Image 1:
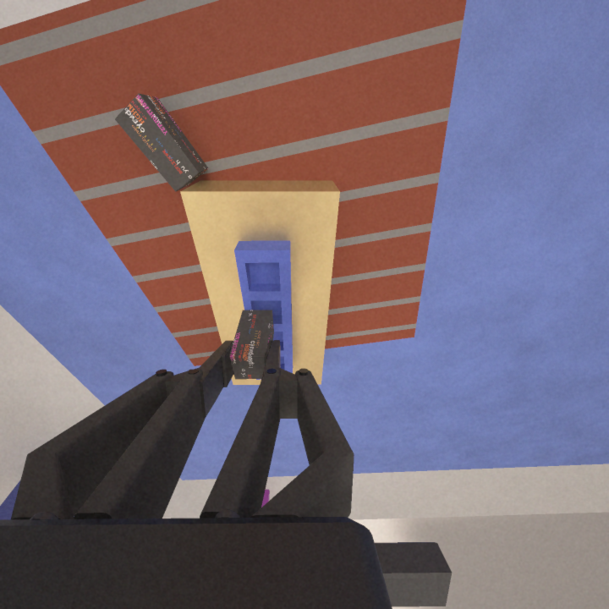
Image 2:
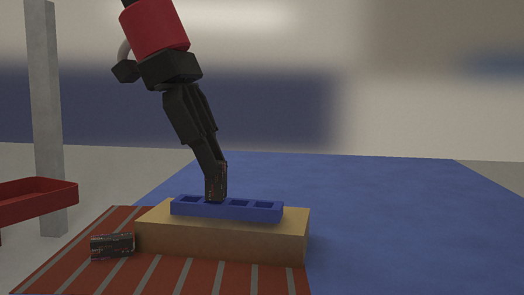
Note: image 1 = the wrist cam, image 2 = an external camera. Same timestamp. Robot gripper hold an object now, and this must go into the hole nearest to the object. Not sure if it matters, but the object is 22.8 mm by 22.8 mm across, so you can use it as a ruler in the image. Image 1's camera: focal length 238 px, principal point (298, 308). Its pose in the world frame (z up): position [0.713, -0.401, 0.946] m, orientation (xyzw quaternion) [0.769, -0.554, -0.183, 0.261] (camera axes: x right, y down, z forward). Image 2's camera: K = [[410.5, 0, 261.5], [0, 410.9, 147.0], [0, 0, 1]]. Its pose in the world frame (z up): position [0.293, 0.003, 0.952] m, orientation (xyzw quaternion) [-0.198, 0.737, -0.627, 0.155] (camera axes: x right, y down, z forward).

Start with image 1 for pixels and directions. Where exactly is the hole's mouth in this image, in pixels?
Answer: (267, 312)
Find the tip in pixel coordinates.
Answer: (259, 320)
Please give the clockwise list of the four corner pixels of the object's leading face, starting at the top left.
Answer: (243, 310), (271, 309), (273, 330), (247, 330)
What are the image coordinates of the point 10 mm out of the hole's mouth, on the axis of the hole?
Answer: (265, 320)
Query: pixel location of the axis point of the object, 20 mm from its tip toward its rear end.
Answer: (255, 338)
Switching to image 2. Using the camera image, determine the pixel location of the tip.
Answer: (216, 198)
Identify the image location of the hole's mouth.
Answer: (214, 200)
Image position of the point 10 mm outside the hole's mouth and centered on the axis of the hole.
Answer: (214, 193)
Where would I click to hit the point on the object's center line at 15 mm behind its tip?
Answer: (216, 186)
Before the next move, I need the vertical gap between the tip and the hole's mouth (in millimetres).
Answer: 5.6 mm
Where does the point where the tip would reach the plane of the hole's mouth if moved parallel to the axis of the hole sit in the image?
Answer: (215, 202)
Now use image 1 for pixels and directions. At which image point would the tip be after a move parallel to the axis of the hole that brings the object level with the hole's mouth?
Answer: (259, 316)
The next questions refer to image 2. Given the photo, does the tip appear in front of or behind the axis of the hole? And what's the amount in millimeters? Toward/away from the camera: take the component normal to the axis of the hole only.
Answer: In front, 7.0 mm
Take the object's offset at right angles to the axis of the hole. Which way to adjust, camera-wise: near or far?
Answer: Far.
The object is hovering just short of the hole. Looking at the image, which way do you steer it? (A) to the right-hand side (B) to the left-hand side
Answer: B
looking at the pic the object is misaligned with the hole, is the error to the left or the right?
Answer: to the right
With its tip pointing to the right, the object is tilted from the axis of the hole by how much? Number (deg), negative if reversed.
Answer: 0
